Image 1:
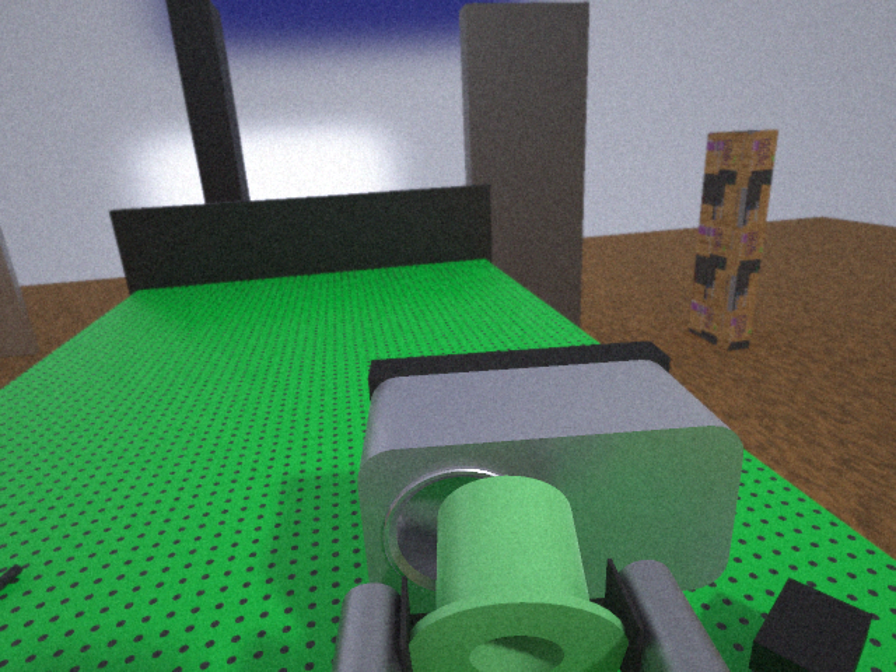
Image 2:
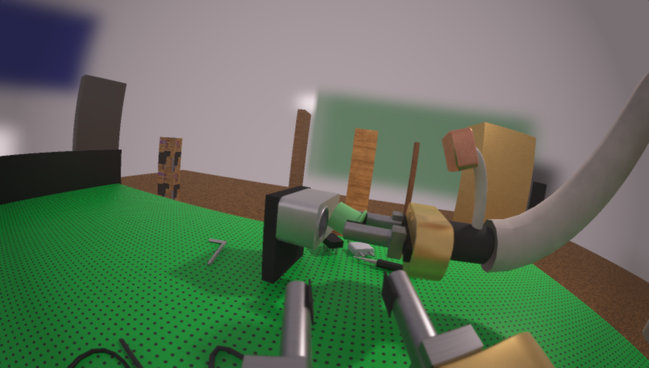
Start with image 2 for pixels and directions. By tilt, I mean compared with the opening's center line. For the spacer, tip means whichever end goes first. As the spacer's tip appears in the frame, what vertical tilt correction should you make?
Tip tilted down

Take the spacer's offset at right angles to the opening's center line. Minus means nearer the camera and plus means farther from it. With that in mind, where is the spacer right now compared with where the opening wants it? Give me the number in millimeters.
+6.5 mm

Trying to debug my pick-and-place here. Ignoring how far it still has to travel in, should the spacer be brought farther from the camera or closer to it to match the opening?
Closer

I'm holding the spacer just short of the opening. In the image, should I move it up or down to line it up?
down
